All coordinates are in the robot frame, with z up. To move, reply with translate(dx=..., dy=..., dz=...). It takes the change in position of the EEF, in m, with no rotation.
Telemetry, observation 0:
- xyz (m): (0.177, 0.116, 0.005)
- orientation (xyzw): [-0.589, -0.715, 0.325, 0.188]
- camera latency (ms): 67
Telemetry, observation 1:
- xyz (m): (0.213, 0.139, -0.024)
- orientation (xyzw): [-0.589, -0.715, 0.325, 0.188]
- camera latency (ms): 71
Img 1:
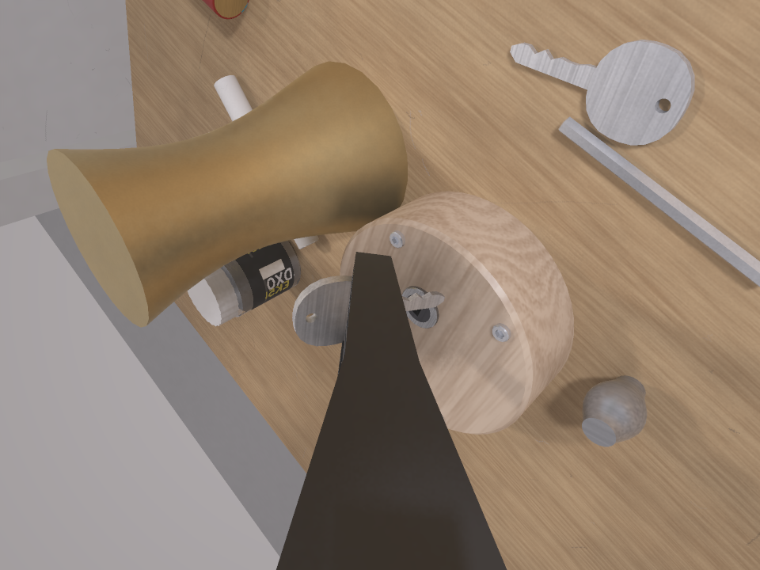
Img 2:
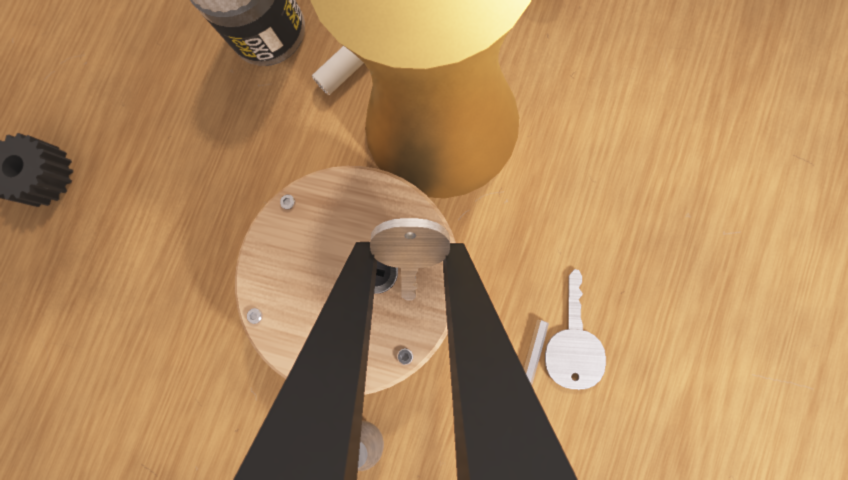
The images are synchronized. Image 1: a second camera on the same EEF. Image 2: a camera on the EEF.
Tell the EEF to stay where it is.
translate(dx=0.000, dy=0.000, dz=0.000)
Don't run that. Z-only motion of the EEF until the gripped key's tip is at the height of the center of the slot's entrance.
translate(dx=0.000, dy=0.000, dz=-0.002)
